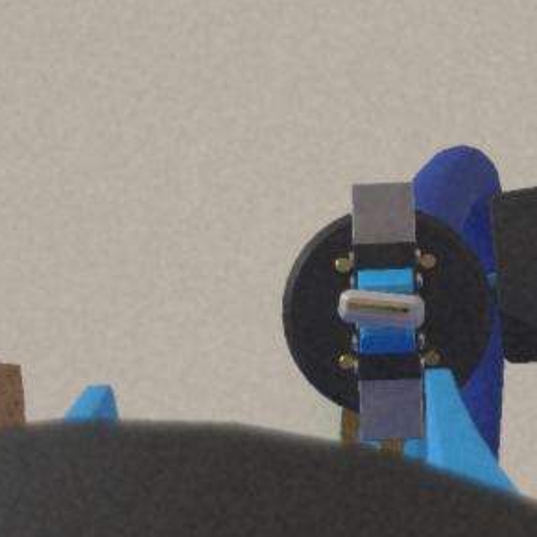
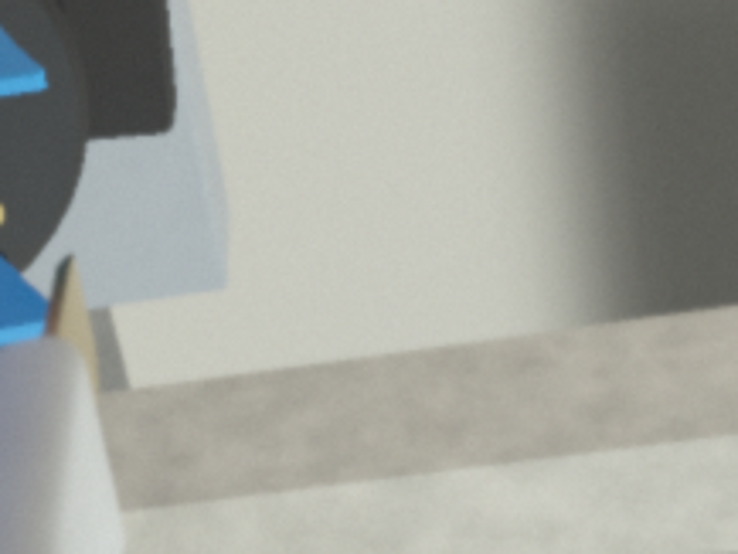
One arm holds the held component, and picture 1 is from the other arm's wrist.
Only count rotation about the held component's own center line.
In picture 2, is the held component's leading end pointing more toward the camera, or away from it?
away
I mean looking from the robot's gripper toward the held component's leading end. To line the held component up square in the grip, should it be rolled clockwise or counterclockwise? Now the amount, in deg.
clockwise, 8 degrees
